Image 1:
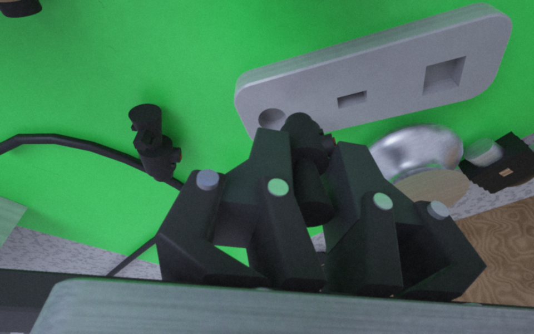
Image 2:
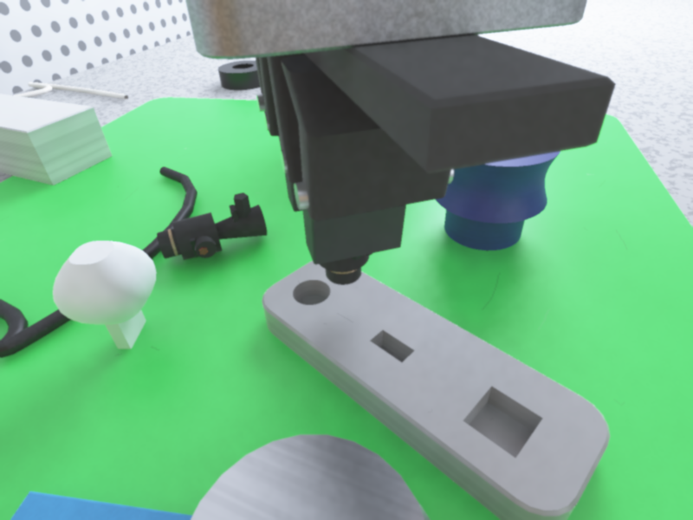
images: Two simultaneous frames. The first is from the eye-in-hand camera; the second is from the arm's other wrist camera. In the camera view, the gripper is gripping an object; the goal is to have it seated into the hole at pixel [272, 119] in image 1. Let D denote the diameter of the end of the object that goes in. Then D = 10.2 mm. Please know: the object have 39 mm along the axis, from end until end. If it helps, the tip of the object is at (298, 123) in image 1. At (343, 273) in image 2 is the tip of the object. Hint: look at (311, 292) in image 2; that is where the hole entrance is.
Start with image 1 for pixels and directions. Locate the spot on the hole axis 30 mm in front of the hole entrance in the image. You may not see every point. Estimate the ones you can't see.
(274, 177)
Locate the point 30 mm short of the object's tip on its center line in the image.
(307, 189)
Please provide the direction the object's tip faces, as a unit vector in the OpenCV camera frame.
[0.00, -0.74, 0.68]
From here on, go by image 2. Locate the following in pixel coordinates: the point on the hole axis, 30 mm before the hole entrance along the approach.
(301, 207)
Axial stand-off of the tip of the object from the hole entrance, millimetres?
10.6 mm
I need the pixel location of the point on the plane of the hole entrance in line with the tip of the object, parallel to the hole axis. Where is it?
(345, 301)
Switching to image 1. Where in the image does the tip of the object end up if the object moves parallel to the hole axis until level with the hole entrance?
(296, 105)
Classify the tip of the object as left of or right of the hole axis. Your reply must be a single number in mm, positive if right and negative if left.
9.8
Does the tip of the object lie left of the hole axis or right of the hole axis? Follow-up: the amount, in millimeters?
right, 9.8 mm
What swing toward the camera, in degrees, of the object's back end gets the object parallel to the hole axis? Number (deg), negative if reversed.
-1
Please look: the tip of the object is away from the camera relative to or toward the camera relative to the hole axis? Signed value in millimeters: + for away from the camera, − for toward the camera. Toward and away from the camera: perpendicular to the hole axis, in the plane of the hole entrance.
-5.7
